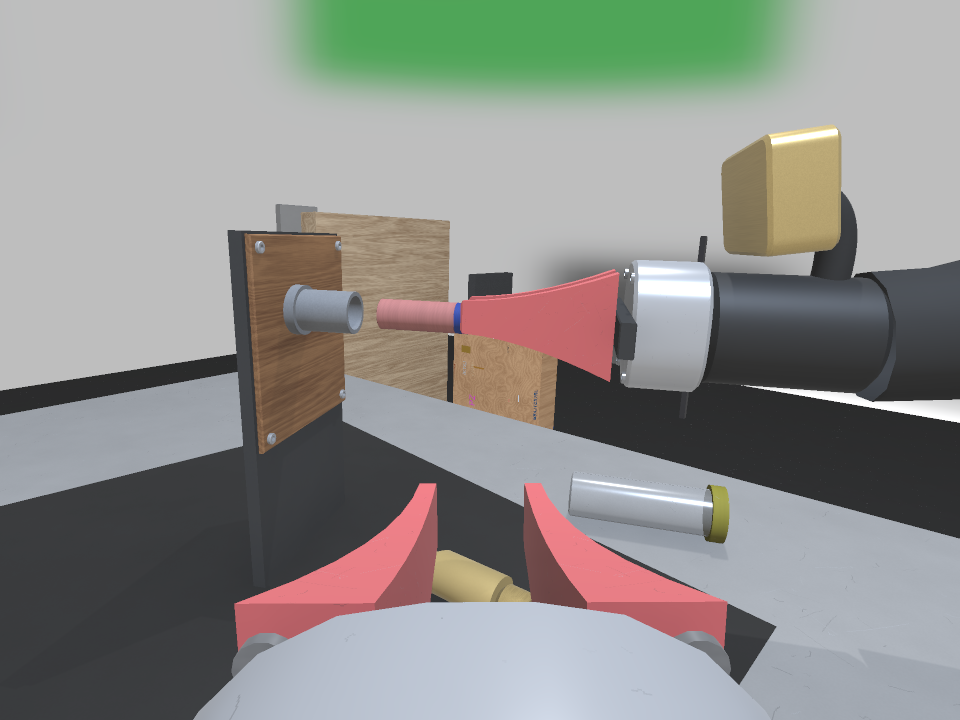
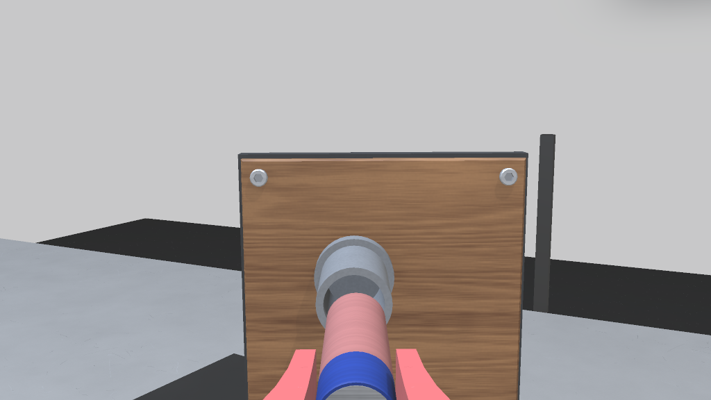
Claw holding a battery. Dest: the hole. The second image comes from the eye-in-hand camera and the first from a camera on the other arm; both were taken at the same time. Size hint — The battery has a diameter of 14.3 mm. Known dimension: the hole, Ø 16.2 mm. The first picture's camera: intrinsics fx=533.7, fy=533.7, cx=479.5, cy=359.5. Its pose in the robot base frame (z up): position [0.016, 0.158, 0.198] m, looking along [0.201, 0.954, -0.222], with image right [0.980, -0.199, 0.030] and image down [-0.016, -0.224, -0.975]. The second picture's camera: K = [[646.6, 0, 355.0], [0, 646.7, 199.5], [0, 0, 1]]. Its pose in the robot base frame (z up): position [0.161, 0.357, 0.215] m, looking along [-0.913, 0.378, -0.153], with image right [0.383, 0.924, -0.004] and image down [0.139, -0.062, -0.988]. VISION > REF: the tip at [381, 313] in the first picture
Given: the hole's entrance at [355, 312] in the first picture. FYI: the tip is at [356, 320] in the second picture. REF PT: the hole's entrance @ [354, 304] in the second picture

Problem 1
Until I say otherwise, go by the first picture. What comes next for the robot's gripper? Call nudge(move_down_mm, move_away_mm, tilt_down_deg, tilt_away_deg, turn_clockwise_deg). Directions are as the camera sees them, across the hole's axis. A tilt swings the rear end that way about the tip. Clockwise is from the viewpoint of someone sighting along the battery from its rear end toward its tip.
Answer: nudge(0.3, -0.5, 0, 0, 0)
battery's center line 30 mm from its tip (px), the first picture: [442, 317]
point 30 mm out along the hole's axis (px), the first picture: [415, 316]
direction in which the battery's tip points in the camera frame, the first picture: [-0.98, -0.07, 0.18]
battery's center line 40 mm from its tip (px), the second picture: [356, 395]
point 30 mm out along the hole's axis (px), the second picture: [353, 348]
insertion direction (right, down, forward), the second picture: [0.00, -0.15, 0.99]
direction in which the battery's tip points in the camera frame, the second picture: [0.00, -0.15, 0.99]
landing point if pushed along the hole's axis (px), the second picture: [356, 304]
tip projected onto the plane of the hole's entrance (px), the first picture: [355, 312]
